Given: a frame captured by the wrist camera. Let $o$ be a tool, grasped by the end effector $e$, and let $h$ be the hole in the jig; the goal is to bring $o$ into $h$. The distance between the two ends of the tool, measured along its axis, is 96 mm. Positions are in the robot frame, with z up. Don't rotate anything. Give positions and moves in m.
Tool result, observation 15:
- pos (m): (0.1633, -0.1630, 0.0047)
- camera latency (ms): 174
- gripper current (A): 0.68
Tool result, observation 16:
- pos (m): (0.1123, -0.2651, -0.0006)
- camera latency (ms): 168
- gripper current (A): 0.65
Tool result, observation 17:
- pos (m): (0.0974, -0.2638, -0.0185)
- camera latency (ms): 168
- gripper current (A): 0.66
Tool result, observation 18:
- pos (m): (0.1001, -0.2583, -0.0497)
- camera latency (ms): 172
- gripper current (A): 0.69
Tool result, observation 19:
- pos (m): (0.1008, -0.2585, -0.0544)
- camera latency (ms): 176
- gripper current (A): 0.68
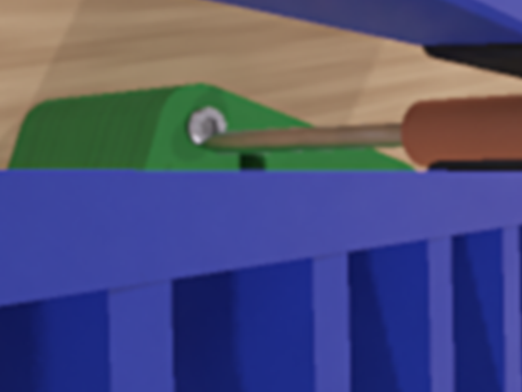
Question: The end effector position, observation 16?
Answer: (0.1123, -0.2651, -0.0006)
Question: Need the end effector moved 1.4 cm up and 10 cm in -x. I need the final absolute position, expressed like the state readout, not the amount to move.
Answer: (0.0008, -0.2585, -0.0404)
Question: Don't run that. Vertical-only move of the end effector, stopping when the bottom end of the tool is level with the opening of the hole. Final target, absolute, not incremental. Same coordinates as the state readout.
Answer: (0.1008, -0.2585, -0.0561)
